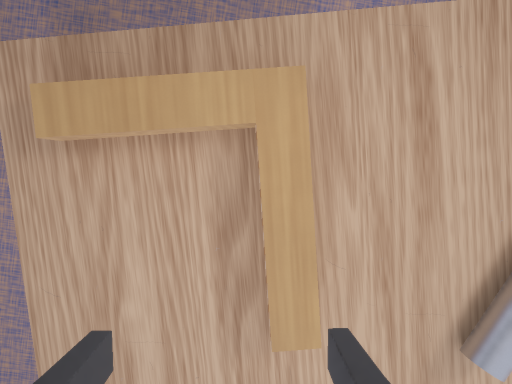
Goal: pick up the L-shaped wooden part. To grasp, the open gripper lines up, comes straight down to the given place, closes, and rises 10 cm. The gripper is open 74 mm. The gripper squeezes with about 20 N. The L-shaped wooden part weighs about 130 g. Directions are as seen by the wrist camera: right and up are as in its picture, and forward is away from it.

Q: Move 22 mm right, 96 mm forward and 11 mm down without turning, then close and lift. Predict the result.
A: It's held firmly, and lifts cleanly.

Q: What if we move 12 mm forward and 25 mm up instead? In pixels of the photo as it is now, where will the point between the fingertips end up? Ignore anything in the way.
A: [223, 269]
